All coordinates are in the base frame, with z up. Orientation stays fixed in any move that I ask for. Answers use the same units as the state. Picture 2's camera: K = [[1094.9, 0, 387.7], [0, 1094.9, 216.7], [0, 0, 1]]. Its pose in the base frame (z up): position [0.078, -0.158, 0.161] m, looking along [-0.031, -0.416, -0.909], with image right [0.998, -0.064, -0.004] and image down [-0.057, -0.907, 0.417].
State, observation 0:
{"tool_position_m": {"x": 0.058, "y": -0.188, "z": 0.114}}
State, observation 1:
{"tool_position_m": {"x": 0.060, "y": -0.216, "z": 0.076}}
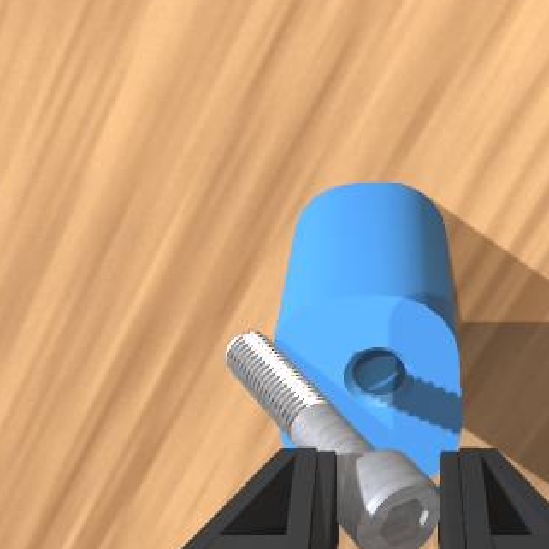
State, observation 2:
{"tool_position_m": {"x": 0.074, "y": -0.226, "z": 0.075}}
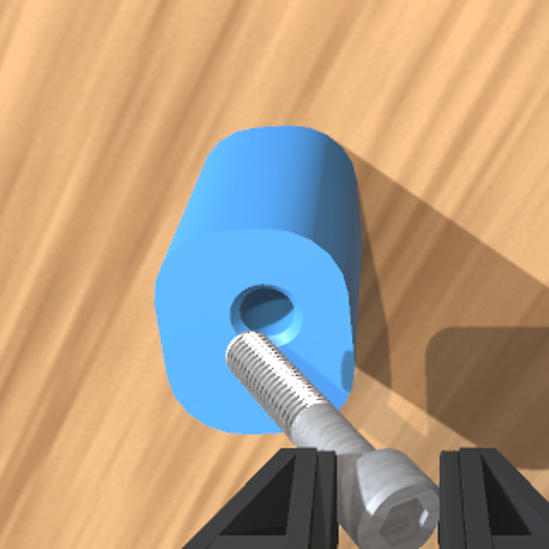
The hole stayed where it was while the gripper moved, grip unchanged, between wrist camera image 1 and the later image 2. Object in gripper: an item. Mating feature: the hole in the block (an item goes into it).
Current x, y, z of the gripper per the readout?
{"x": 0.074, "y": -0.226, "z": 0.075}
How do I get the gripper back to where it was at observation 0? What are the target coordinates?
{"x": 0.058, "y": -0.188, "z": 0.114}
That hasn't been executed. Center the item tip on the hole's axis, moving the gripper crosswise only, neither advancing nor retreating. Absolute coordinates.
{"x": 0.075, "y": -0.227, "z": 0.075}
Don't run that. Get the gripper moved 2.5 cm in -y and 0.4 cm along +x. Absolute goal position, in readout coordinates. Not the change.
{"x": 0.078, "y": -0.251, "z": 0.075}
